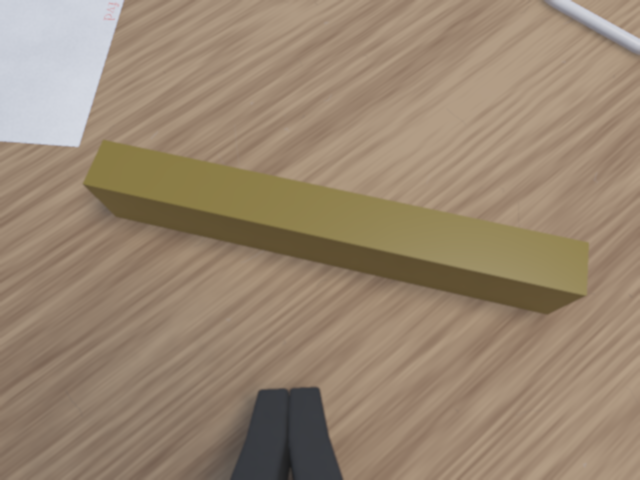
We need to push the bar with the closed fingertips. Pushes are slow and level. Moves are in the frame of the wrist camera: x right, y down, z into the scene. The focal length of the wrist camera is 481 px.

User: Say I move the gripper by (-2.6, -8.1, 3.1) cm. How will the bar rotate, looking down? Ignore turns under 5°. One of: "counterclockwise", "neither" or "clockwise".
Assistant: clockwise

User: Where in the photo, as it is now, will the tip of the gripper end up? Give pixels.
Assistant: (226, 158)

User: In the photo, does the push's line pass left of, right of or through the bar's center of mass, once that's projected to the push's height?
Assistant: Left of it

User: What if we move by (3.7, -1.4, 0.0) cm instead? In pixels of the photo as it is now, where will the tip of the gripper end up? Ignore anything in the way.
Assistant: (412, 362)
